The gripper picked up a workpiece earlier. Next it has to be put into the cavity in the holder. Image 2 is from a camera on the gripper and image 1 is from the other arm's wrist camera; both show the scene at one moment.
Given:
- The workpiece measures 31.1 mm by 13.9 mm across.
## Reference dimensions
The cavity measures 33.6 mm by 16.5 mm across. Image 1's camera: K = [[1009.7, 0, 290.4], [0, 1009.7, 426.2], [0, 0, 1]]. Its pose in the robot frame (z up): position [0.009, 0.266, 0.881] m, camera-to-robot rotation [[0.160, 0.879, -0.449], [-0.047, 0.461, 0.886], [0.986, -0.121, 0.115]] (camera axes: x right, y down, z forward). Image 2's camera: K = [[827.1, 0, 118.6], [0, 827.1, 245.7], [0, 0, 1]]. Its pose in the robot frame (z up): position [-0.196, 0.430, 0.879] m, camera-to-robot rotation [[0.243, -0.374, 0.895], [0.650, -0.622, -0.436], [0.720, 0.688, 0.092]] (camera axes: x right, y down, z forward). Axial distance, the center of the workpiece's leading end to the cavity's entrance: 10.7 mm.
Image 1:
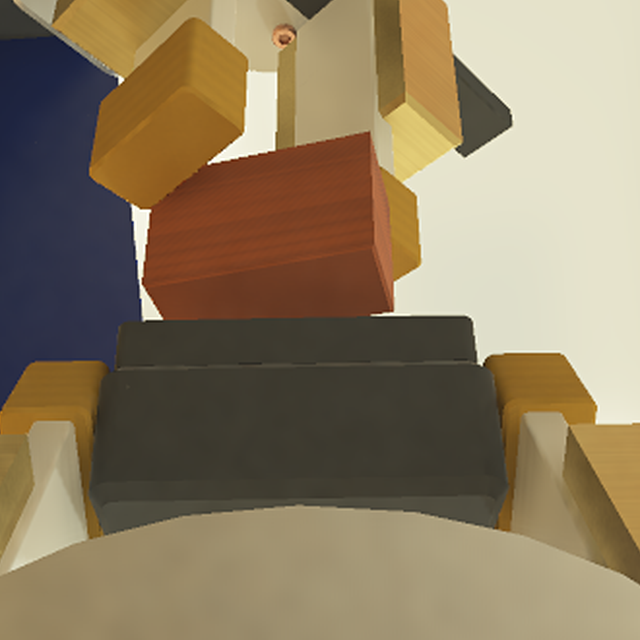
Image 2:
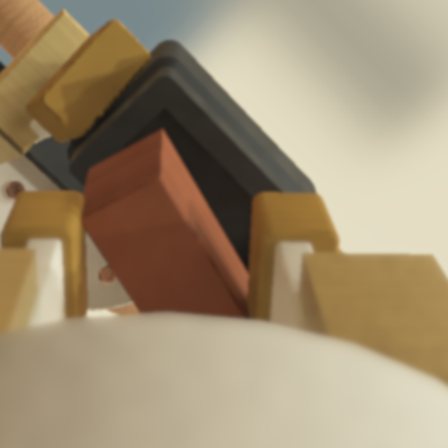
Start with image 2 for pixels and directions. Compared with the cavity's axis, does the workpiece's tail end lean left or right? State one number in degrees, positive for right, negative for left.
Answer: +2
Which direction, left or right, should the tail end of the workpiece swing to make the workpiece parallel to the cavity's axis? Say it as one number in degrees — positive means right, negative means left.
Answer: -2
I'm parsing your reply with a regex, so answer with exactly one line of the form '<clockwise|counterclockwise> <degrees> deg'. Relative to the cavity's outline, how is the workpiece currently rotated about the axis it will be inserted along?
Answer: clockwise 15 deg
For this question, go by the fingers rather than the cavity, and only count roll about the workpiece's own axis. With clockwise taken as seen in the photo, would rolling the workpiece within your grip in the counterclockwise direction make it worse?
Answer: Yes
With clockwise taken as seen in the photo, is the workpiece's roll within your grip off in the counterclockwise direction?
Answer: Yes
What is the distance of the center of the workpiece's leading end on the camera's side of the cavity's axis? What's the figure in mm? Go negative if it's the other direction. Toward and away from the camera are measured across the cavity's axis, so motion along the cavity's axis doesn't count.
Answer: +1
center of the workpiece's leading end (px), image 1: (269, 300)
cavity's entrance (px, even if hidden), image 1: (296, 377)
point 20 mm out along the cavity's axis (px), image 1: (294, 258)
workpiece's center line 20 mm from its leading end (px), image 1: (273, 191)
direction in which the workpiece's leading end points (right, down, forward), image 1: [-0.01, 0.85, -0.53]
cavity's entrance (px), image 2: (196, 202)
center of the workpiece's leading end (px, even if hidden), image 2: (171, 223)
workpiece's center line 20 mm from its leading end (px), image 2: (171, 278)
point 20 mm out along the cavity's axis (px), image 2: (195, 251)
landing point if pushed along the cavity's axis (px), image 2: (173, 199)
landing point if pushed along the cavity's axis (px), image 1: (270, 367)
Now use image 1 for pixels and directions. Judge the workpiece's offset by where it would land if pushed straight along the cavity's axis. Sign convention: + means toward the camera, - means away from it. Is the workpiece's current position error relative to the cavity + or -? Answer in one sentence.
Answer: The error is +.
